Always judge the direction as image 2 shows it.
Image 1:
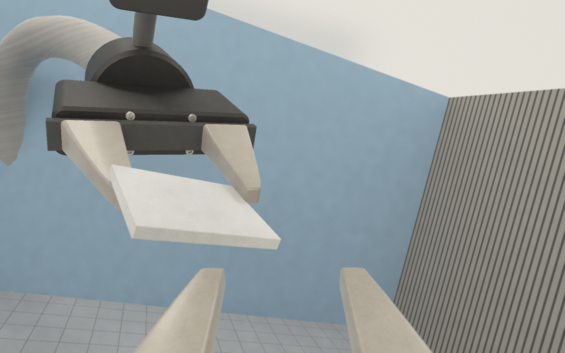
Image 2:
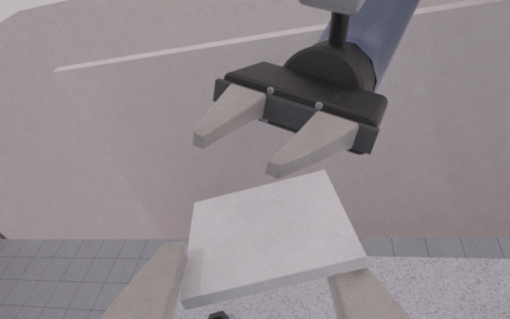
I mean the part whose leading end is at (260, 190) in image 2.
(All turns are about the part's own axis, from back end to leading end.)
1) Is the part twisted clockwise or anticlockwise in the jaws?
anticlockwise
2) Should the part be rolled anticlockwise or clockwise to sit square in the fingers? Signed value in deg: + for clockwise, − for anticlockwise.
14
